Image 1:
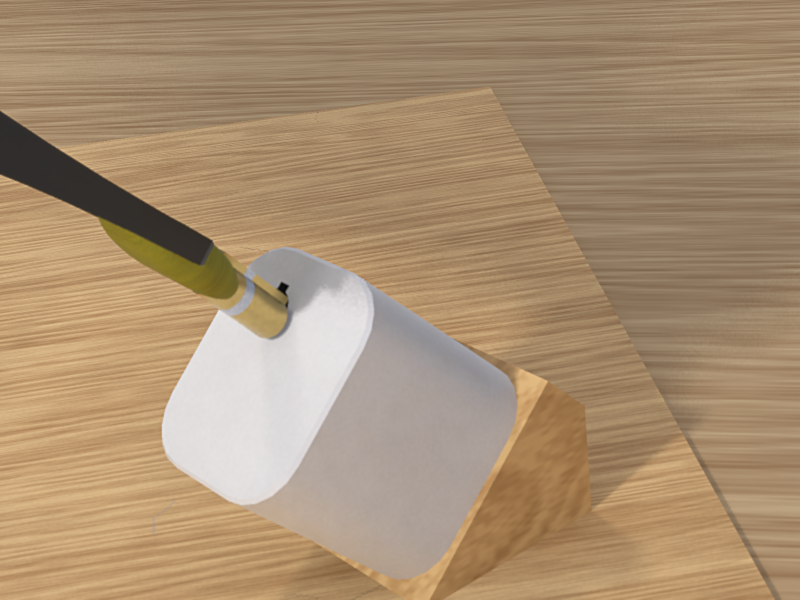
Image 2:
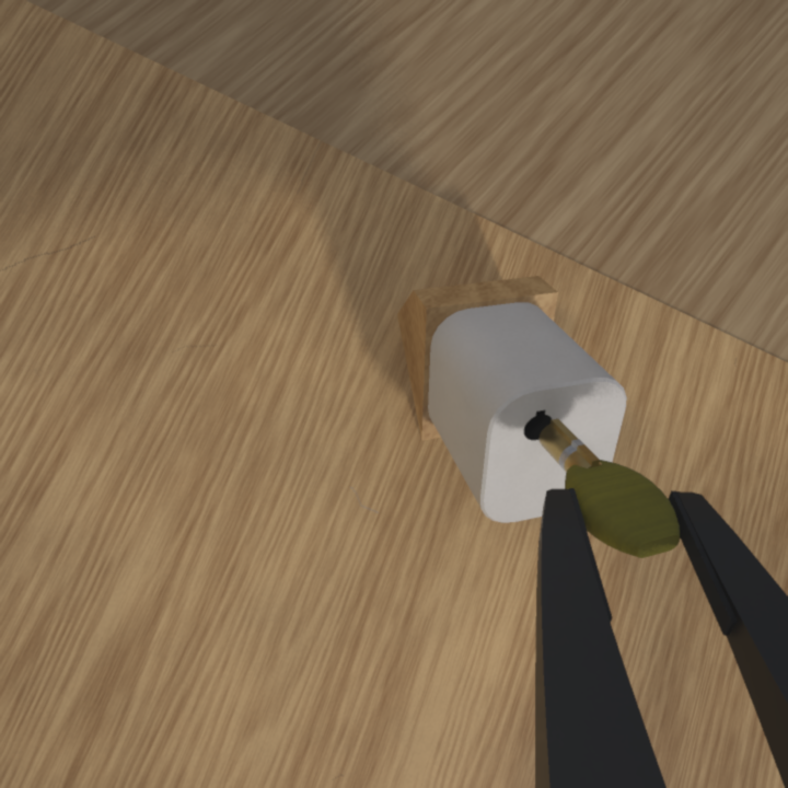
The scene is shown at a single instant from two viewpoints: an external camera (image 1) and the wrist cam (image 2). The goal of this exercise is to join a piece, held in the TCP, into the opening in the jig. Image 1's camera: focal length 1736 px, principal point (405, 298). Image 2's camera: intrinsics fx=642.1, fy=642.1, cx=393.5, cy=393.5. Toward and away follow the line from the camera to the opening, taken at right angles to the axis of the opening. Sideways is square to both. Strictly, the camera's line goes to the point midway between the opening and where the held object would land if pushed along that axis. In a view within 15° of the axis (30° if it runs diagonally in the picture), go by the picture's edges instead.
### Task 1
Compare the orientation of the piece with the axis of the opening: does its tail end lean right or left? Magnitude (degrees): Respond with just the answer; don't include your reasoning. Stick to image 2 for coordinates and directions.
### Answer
Right, 4°

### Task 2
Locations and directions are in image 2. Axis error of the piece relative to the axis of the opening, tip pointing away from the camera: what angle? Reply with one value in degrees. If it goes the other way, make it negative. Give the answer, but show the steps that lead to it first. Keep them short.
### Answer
If it were straight, the piece would be seen about 47° from end-on
It's seen about 47° from end-on
Its tail end leans 47 - 47 = 0°
So: 0

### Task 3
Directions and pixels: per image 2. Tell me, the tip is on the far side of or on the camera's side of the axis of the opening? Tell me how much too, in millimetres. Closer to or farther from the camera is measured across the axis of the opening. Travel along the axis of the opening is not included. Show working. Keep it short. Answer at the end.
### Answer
Image 2: tip at (551, 434), opening at (538, 427)
Image 1: tip at (271, 320), opening at (271, 308)
Let g be the gap along the axis, d the offset away from image 2's camera, and s the offset to the right in image 2
s ≈ 1.4 mm
In image 2 it looks 3.2 mm out along the axis: 0.72 g + 0.69 d = 3.2
In image 1 it looks -1.0 mm out along the axis: 0.76 g - 0.42 d - 0.5 s = -1.0
Solving: g = 1.4 mm, d = 3.2 mm
So: Far side, 3.2 mm
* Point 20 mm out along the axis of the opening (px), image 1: (188, 258)
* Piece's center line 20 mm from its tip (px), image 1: (194, 265)
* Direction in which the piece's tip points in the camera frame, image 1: [0.55, 0.43, 0.72]
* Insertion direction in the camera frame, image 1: [0.60, 0.40, 0.69]
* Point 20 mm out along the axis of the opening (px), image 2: (581, 483)
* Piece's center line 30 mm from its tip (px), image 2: (630, 517)
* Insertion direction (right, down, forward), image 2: [-0.27, -0.54, 0.80]
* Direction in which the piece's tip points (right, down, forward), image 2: [-0.31, -0.48, 0.82]
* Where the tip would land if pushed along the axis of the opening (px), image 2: (549, 431)
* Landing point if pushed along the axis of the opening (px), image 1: (276, 323)
